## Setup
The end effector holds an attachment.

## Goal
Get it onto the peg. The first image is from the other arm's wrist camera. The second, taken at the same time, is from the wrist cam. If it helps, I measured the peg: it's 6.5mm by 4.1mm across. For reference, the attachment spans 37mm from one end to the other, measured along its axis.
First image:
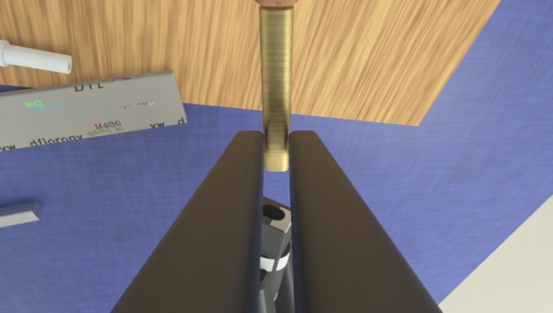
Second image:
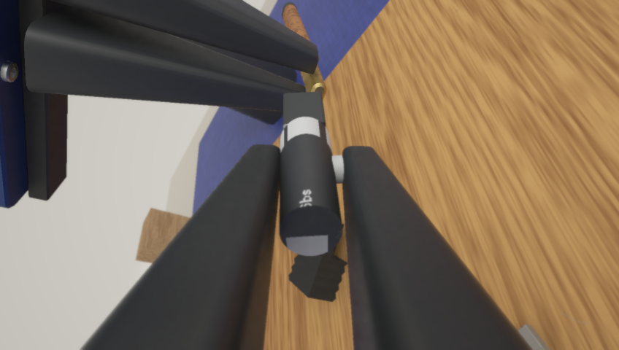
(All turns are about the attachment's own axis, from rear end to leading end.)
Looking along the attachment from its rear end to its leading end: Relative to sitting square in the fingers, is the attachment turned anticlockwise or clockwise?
anticlockwise
